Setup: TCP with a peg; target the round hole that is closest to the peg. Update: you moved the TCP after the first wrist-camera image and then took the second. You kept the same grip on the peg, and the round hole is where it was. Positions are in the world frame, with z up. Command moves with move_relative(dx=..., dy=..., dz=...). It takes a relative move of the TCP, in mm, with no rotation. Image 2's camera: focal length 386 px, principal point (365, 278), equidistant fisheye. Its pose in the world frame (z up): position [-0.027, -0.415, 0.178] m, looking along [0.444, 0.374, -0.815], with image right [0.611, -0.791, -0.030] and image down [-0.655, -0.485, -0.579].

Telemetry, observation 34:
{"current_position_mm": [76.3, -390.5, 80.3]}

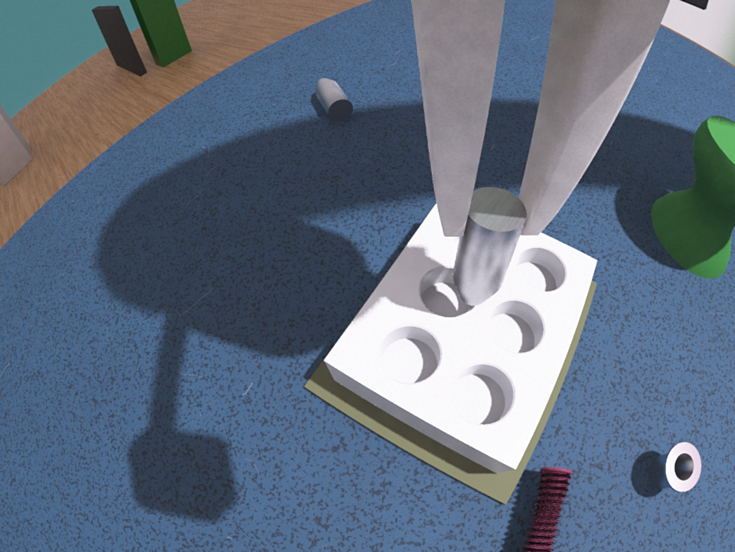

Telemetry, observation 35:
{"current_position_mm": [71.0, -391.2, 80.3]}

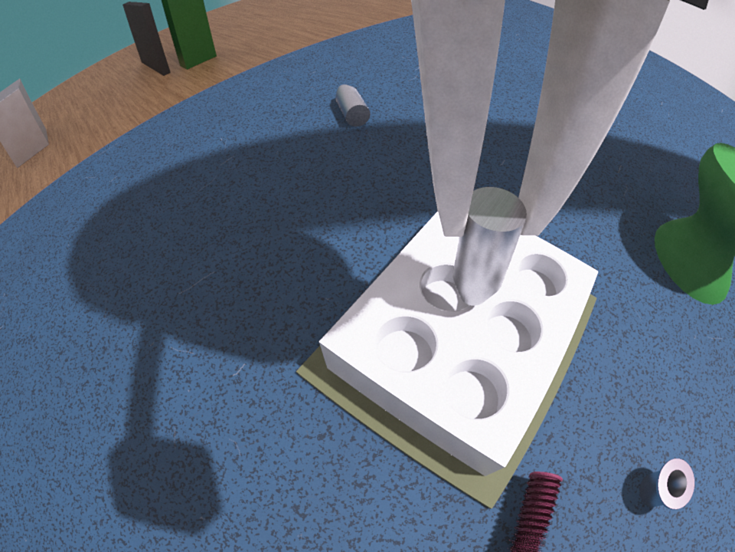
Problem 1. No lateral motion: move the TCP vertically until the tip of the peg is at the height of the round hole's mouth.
move_relative(dx=0.0, dy=0.0, dz=-7.1)
